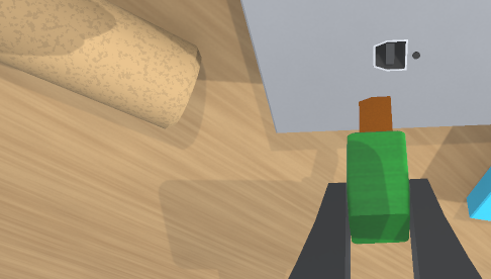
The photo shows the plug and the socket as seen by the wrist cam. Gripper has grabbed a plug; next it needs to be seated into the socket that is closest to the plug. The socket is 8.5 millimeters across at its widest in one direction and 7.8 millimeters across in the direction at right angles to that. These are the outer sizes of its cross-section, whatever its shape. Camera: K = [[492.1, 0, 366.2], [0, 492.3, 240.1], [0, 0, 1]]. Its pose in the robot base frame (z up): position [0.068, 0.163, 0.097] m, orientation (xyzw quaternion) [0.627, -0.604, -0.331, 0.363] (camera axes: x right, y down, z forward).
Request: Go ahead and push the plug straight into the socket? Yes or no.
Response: No. Shift the plug 4.5 mm right and 2.1 mm away from the camera. Then slide it straight in.

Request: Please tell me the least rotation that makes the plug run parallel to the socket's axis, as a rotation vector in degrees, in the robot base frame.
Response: [0, 0, 0]

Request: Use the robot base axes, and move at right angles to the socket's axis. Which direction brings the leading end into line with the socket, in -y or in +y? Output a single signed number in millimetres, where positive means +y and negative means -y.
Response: -4.7

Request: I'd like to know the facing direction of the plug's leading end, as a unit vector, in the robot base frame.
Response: [0.01, 0.00, -1.00]

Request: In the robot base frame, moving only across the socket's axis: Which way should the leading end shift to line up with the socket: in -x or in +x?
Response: -x

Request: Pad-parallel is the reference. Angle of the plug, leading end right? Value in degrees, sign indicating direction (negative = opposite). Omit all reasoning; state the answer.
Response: 0.3

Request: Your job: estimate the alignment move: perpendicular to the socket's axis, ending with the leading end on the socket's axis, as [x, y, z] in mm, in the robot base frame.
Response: [-1.6, -4.7, 0.0]

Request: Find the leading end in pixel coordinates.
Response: [375, 109]

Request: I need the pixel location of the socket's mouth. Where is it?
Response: [390, 55]

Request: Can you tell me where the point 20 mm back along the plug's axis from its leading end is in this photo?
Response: [377, 176]

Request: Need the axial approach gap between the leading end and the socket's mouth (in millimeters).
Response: 20.9

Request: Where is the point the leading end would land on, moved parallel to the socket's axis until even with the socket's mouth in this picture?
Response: [372, 50]

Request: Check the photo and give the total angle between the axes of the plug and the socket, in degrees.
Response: 0.5
